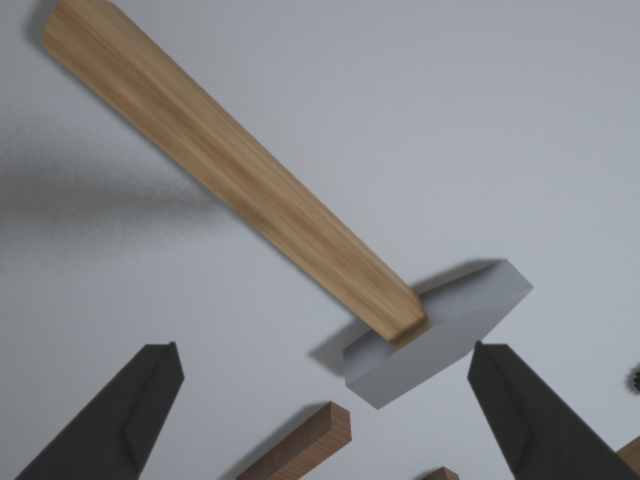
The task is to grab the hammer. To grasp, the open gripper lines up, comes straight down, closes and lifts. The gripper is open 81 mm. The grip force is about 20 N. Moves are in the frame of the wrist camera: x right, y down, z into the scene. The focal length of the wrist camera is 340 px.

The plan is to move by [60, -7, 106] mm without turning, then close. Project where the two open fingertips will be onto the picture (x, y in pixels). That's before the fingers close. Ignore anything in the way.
[356, 284] and [493, 284]

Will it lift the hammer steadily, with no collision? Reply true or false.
false

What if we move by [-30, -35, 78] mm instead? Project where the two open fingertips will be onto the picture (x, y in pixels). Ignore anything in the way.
[184, 237] and [343, 236]

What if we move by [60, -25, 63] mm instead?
[364, 258] and [539, 258]

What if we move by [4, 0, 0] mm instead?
[194, 359] and [483, 359]

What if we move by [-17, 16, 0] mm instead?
[119, 416] and [408, 417]

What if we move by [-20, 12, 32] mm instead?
[163, 361] and [380, 360]

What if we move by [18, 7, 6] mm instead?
[248, 376] and [521, 376]

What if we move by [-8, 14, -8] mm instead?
[135, 424] and [451, 425]

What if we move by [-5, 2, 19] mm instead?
[188, 345] and [430, 345]
